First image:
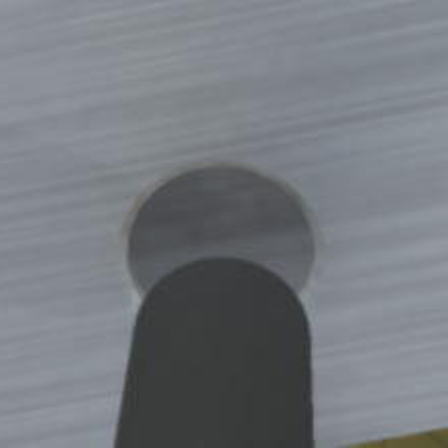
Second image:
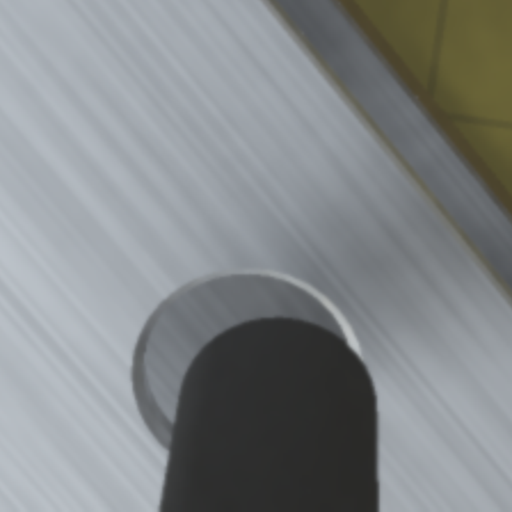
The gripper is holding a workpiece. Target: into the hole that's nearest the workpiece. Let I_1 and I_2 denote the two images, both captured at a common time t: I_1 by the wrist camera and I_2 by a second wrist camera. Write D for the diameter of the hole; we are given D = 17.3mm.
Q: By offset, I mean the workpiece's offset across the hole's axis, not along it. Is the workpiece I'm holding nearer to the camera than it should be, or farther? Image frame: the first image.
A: It's farther than it should be.
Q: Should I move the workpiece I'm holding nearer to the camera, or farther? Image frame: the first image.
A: I should move it nearer.
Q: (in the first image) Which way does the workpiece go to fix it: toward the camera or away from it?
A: Toward the camera, 3.3 mm.
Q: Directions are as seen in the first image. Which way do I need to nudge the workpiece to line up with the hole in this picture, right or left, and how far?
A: Left, 0.6 mm
